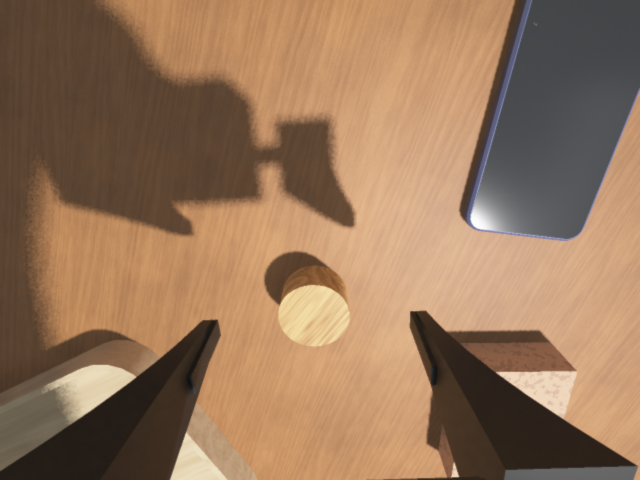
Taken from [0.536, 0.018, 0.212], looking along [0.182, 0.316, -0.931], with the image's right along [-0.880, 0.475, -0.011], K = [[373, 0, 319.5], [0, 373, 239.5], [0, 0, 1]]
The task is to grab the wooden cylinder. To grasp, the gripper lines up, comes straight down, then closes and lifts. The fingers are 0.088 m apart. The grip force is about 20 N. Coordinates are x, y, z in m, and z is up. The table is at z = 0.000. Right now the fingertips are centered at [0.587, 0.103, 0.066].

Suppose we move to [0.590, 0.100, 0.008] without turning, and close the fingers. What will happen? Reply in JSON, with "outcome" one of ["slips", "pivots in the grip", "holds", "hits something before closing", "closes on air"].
{"outcome": "slips"}

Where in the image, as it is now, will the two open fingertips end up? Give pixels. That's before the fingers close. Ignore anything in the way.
[238, 270] and [382, 263]

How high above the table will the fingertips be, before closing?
0.008 m

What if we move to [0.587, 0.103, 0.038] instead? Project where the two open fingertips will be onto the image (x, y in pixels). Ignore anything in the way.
[233, 297] and [398, 289]

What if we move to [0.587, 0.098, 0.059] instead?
[217, 312] and [402, 303]
